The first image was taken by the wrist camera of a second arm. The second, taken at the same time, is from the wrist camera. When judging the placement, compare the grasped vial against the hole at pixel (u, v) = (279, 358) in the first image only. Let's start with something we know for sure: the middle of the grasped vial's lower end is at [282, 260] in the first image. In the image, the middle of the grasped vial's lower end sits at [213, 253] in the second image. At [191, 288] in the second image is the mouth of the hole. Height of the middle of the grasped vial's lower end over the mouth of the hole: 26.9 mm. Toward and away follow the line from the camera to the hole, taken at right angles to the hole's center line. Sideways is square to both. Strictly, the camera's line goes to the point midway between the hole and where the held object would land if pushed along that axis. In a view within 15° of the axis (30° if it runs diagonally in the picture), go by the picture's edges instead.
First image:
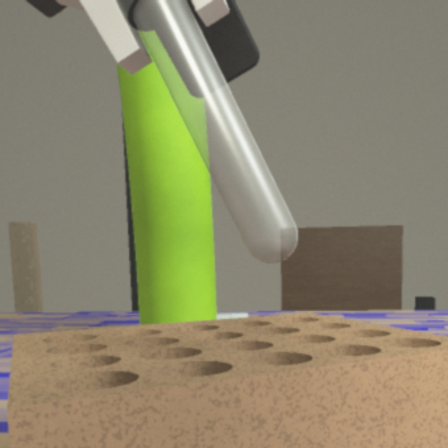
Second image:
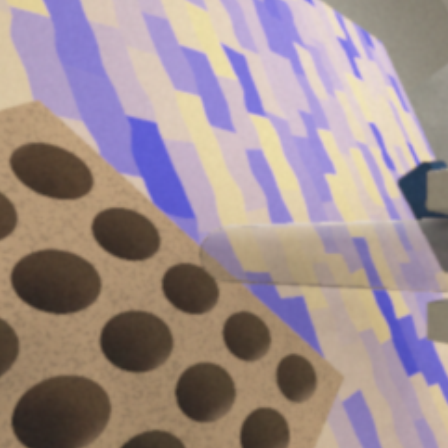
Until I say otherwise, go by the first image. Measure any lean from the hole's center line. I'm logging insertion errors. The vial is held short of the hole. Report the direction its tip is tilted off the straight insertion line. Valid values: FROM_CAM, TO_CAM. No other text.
TO_CAM

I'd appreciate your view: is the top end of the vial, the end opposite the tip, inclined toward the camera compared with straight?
No

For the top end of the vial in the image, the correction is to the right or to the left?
right

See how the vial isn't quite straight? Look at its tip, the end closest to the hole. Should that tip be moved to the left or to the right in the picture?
Left

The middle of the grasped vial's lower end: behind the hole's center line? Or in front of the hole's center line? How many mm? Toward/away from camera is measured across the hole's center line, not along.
10 mm behind

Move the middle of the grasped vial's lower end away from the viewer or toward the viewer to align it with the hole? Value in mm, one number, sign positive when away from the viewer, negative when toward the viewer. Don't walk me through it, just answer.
-10
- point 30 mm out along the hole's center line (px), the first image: [277, 248]
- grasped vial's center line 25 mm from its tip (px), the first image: [244, 182]
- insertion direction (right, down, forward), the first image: [0.02, 0.99, 0.12]
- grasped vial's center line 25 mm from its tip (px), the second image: [280, 254]
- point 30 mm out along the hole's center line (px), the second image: [252, 248]
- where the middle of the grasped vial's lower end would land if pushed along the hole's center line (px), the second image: [158, 291]
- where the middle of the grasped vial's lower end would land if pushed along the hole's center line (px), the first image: [284, 351]

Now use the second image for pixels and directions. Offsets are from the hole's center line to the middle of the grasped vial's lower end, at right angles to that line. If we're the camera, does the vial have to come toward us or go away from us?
away from us

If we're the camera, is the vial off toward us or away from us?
toward us
